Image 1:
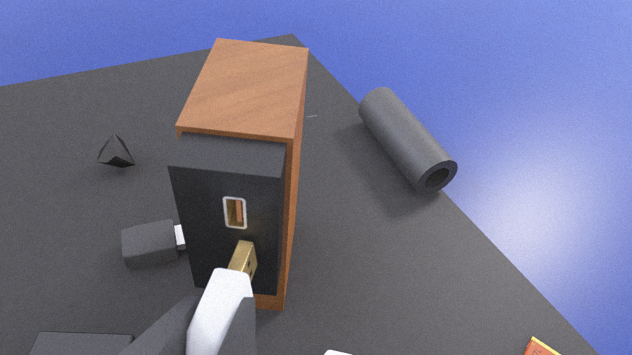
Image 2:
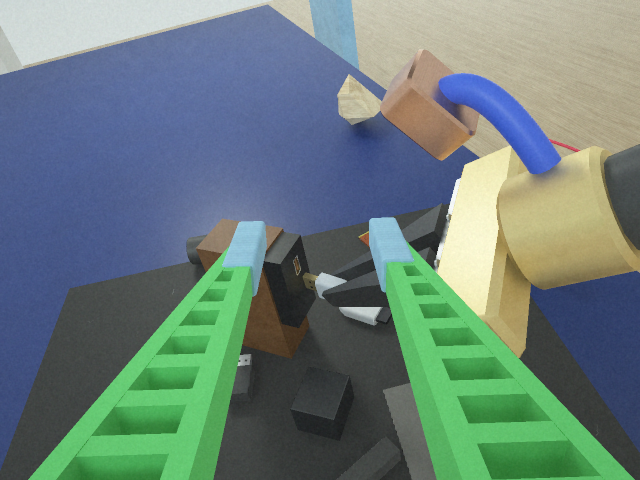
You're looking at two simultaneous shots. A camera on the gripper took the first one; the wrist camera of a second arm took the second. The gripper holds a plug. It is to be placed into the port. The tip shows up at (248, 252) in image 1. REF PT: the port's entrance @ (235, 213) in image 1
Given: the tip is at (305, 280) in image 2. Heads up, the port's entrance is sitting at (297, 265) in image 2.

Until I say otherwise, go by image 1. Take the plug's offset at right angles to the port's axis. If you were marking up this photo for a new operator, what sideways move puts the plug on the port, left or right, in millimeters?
Left, 6.5 mm

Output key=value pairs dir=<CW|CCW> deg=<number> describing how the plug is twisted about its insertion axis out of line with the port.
dir=CCW deg=5

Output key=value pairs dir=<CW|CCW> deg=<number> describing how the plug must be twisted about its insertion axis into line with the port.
dir=CW deg=5

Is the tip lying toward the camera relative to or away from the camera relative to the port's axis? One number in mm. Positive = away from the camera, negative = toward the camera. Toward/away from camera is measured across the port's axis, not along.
15.9

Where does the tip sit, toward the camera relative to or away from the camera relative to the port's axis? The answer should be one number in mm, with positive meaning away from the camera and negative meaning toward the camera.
15.9

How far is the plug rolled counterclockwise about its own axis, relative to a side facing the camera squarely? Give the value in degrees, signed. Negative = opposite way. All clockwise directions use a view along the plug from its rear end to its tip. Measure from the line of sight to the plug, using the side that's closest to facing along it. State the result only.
19
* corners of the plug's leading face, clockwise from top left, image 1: (239, 239), (253, 241), (257, 264), (244, 261)
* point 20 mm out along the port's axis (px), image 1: (219, 274)
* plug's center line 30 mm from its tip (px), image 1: (212, 344)
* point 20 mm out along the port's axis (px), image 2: (324, 270)
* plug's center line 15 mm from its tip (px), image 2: (324, 286)
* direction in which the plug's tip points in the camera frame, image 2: [-0.84, -0.23, 0.49]
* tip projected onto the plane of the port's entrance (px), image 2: (304, 279)
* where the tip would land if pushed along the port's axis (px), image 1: (249, 248)
